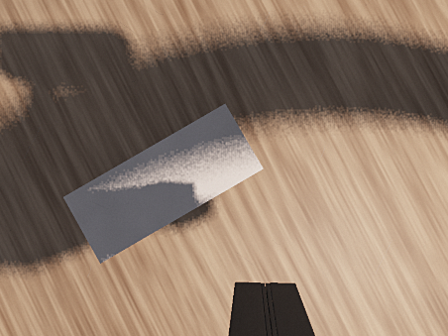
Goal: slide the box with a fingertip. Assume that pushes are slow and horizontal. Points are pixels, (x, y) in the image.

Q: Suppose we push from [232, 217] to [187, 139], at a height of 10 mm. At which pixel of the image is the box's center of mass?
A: [170, 182]

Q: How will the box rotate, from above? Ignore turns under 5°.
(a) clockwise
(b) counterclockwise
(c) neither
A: b
